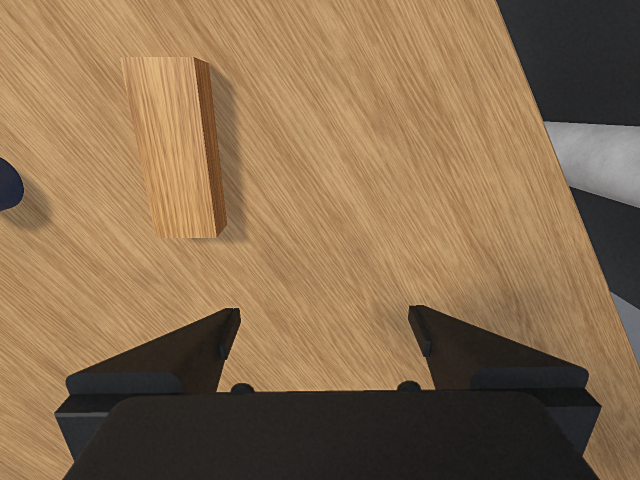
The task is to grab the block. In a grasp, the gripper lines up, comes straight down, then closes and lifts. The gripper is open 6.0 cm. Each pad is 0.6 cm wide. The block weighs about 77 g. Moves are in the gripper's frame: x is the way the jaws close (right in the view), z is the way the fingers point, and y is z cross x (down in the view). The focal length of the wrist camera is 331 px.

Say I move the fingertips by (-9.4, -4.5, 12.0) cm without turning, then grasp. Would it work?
Yes.
